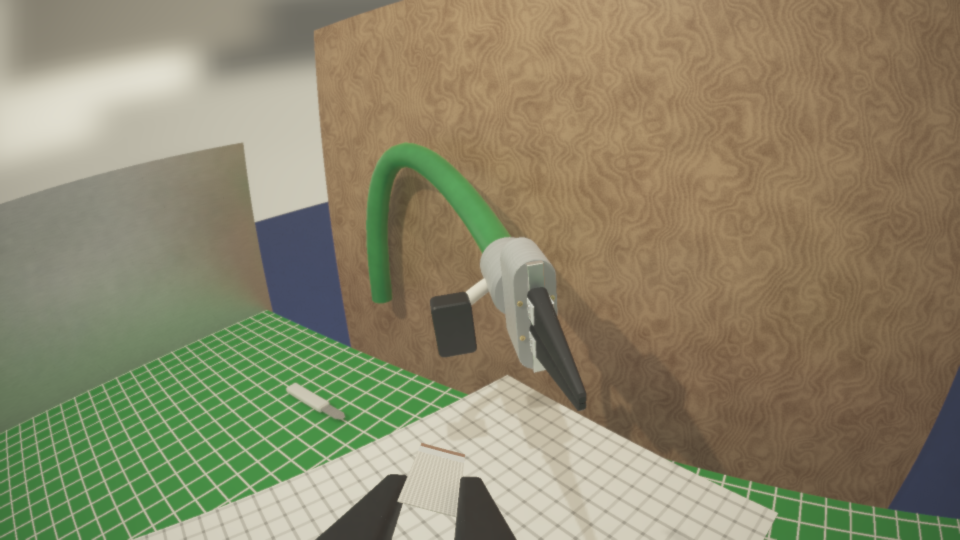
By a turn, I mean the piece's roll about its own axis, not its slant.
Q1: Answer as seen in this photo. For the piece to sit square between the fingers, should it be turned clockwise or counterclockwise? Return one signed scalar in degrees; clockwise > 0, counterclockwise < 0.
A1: -15
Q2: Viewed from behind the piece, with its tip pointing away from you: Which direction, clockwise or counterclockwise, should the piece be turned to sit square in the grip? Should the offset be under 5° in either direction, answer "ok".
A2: counterclockwise
